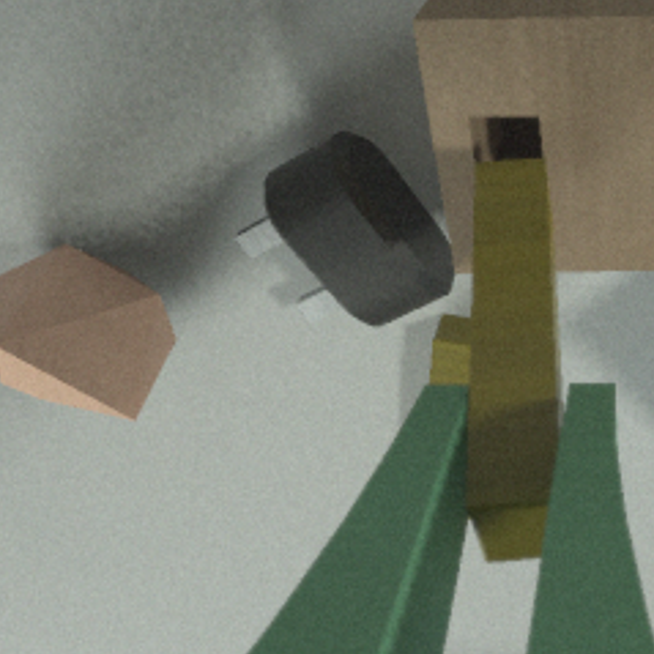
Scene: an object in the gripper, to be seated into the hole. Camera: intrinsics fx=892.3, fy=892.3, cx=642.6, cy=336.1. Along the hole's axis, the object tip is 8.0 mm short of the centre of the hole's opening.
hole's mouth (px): [508, 160]
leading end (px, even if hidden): [516, 193]
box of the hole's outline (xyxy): [468, 115, 547, 202]
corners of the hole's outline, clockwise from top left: [468, 116], [539, 115], [547, 201], [480, 202]
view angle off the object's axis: 43°
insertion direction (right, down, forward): [0.01, -0.59, 0.81]
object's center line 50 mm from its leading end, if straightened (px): [470, 359]
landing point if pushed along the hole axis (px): [521, 174]
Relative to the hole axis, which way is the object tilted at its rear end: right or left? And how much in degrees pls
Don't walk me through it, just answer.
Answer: right, 11°
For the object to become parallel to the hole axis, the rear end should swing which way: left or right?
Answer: left
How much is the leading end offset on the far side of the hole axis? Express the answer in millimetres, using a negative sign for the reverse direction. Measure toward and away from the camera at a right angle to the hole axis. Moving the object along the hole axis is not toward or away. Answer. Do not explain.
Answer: 2
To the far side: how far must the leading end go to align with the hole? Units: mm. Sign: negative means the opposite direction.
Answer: -2
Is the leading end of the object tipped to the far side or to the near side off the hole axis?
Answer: near side
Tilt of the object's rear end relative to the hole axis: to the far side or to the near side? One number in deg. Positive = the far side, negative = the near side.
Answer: 13
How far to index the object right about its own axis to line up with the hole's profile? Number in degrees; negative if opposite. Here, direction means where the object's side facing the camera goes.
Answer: 0
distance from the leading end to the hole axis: 4 mm
